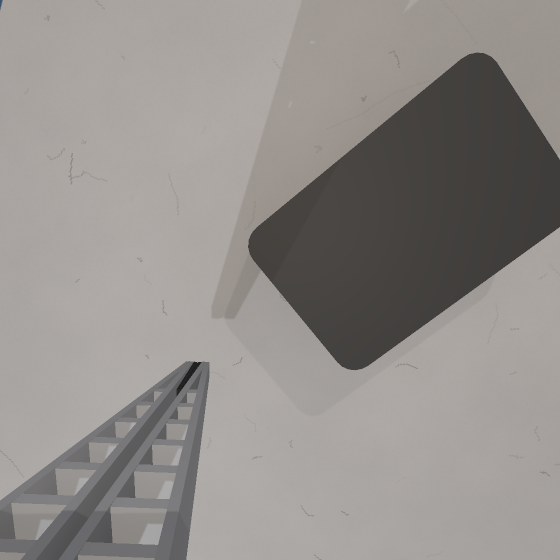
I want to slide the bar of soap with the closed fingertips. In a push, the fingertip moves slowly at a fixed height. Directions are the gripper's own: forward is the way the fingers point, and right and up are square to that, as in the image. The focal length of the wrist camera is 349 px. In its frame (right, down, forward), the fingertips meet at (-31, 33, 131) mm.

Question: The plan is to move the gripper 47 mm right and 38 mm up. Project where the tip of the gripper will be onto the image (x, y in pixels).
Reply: (327, 272)

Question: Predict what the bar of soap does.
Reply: It slides along with almost no turn.

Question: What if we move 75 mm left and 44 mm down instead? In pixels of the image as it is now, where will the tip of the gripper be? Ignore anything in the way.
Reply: (11, 463)

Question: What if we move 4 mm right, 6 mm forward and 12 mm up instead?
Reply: (212, 331)

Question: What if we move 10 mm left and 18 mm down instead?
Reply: (173, 411)

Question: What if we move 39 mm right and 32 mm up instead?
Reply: (305, 288)
